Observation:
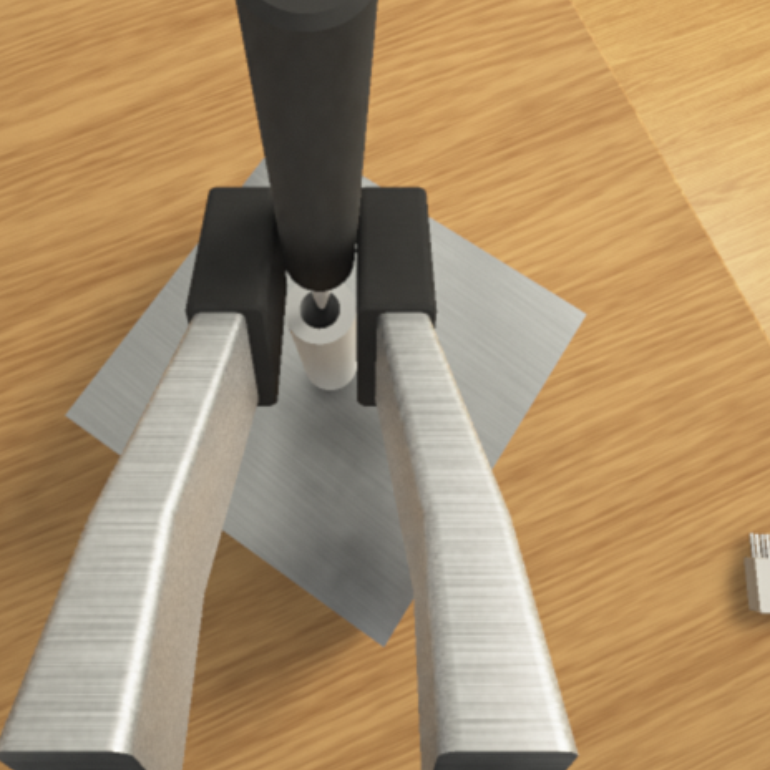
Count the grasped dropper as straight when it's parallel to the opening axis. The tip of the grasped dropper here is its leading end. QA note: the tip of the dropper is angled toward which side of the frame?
Left

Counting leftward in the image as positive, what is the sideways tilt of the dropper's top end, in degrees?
-2°
